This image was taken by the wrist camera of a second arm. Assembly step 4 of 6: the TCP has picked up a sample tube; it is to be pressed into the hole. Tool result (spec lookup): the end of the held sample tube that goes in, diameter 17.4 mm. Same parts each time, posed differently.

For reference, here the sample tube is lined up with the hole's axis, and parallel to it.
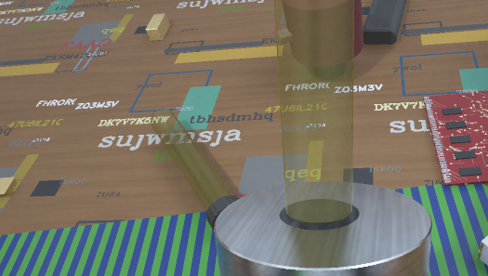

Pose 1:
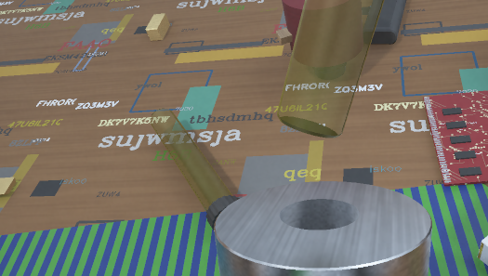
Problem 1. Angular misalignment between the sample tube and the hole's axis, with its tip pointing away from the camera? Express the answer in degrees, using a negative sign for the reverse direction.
0.9

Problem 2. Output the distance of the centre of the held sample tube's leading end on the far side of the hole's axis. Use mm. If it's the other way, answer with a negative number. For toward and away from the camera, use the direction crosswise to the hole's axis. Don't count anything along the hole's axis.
6.2

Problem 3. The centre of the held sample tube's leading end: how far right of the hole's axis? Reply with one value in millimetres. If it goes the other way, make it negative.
-2.1

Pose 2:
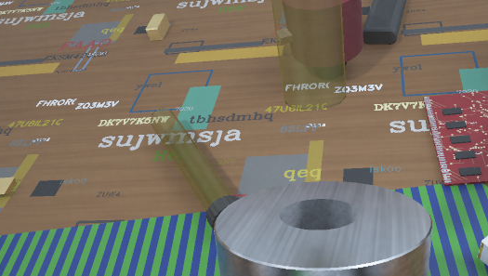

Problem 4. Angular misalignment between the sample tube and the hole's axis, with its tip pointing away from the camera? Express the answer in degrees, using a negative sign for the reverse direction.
8.1

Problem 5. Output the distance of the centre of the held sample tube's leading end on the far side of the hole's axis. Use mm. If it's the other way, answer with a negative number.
19.7

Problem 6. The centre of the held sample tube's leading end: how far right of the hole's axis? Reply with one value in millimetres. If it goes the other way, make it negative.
-0.3

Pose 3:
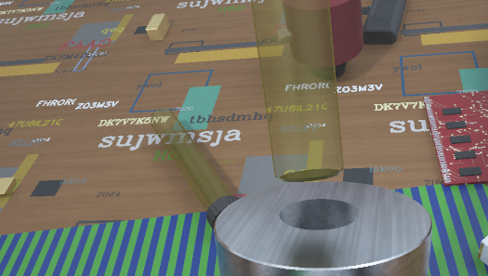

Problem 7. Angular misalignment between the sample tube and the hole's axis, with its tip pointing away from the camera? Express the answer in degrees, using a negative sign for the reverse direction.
-7.2

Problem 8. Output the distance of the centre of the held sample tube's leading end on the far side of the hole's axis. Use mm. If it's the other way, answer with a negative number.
-1.3

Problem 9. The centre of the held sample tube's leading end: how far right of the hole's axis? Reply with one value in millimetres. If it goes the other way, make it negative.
-2.2
